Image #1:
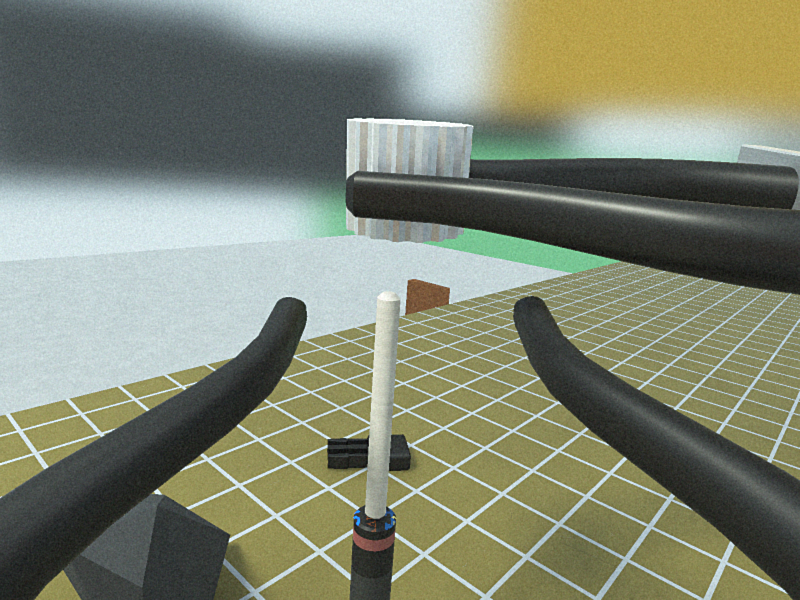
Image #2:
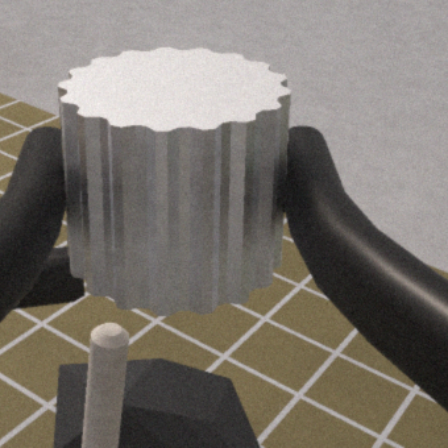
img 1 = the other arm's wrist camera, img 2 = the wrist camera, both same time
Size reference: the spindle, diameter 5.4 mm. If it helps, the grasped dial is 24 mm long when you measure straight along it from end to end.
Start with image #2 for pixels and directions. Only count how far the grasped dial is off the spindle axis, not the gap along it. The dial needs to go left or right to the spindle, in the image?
Left
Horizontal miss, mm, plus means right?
8 mm
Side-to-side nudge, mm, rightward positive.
-8 mm
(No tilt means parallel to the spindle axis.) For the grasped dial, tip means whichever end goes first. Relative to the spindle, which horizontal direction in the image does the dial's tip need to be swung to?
Left
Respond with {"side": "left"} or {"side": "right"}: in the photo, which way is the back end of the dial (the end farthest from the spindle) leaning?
{"side": "left"}
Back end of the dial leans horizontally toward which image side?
Left
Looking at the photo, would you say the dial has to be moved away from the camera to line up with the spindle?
Yes
